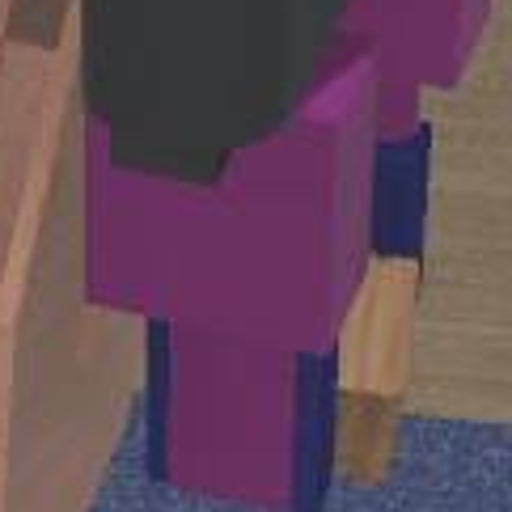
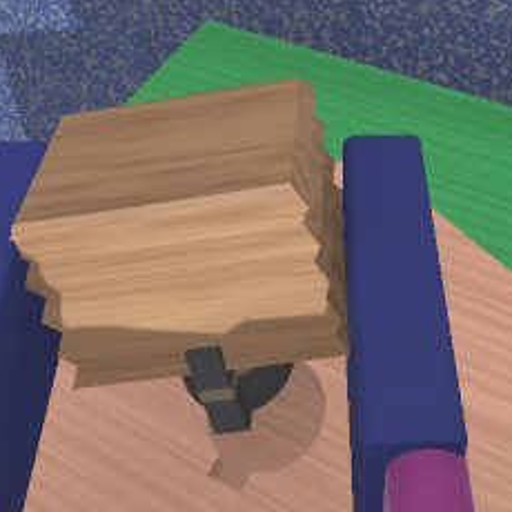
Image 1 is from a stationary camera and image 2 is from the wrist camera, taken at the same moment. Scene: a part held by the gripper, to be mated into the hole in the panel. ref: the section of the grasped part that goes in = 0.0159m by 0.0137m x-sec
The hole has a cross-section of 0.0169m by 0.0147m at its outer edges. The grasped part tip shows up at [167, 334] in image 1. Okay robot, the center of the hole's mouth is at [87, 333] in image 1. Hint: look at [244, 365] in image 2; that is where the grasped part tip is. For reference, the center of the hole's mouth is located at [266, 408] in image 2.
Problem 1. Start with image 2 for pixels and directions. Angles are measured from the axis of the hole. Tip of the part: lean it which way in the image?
Left
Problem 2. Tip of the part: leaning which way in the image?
Right
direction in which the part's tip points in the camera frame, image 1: [-0.97, -0.17, 0.17]
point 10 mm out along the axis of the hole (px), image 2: [257, 356]
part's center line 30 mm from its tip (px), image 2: [171, 164]
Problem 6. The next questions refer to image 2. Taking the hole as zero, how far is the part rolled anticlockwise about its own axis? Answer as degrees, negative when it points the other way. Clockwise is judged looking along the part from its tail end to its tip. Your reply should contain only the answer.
26
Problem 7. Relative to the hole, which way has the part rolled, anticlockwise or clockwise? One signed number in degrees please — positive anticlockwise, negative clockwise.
26
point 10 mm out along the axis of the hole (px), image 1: [157, 348]
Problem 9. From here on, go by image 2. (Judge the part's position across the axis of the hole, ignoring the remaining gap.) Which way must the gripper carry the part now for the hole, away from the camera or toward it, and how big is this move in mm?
Away from the camera, 1.4 mm.
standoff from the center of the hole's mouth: 11.0 mm
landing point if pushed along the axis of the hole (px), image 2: [254, 422]
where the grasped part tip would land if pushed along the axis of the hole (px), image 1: [90, 319]
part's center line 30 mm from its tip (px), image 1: [384, 368]
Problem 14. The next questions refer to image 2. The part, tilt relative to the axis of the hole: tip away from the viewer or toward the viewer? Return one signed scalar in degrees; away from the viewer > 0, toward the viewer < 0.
-6
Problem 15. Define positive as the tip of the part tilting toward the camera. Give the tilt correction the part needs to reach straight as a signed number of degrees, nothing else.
-6
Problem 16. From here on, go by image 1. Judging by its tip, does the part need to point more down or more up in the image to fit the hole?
up
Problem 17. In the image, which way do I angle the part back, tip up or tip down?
Tip up
